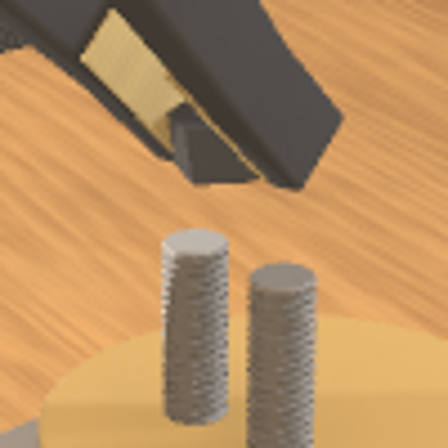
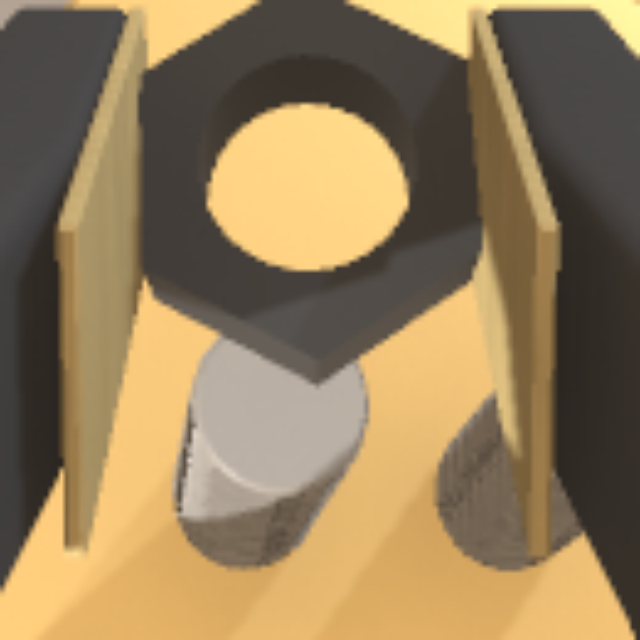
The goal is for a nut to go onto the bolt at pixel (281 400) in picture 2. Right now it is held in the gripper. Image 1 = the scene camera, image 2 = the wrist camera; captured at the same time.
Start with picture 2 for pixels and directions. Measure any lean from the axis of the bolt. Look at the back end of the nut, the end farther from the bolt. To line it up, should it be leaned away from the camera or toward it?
Away
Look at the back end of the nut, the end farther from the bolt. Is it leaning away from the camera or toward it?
Toward it
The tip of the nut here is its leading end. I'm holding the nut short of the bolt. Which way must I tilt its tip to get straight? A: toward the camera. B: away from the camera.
A
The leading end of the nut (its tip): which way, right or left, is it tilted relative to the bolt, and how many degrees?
Right, 4°
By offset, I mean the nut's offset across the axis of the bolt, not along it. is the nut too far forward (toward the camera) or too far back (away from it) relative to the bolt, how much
too far back, 9.0 mm
